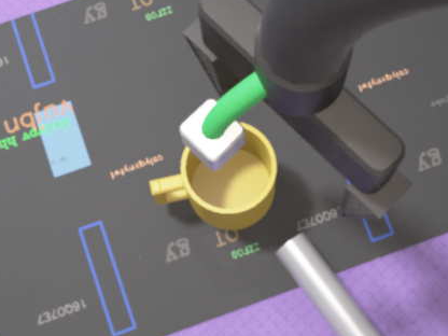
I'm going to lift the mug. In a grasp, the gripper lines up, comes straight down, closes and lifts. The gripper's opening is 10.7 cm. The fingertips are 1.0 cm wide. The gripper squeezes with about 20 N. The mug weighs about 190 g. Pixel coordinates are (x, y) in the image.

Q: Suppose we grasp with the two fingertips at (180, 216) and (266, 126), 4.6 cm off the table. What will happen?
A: It's held firmly, and lifts cleanly.
